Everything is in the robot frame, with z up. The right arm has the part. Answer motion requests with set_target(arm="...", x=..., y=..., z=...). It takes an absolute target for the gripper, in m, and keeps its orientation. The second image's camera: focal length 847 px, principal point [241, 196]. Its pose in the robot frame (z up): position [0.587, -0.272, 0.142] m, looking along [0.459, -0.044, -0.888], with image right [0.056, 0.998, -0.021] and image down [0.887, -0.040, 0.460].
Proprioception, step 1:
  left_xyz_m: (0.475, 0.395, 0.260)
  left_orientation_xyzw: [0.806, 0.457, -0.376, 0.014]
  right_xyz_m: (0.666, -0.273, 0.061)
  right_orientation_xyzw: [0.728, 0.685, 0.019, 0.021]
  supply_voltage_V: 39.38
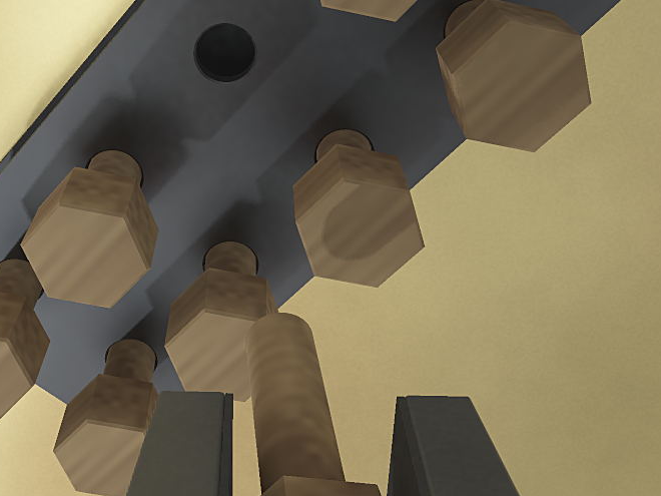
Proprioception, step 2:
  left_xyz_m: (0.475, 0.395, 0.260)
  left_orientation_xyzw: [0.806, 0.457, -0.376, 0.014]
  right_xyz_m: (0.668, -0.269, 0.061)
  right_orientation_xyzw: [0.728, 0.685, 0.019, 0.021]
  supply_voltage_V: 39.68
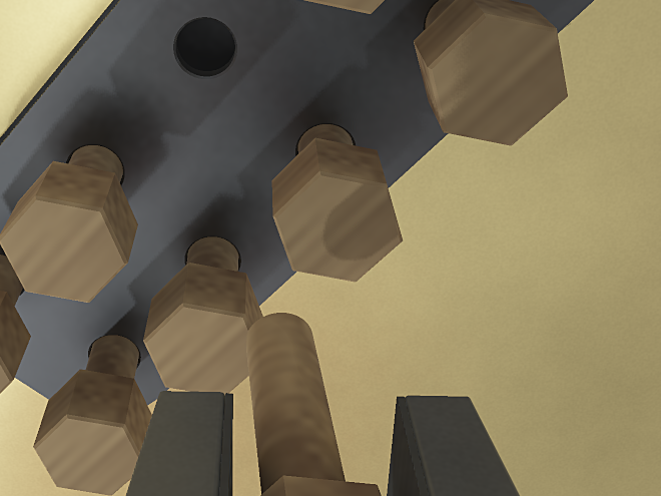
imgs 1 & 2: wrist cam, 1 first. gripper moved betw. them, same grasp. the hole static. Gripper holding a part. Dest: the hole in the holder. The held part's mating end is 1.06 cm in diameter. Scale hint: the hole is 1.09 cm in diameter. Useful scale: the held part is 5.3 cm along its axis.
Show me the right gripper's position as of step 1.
(0.666, -0.273, 0.061)
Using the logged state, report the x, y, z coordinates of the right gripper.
(0.668, -0.269, 0.061)
